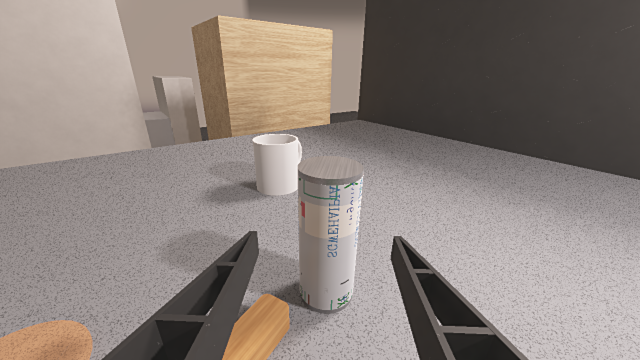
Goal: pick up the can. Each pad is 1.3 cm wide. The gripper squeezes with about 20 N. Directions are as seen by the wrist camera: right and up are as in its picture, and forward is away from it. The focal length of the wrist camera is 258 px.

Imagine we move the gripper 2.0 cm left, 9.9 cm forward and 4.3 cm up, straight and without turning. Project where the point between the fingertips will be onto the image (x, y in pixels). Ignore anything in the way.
(299, 166)

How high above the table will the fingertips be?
12.7 cm

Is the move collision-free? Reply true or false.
false
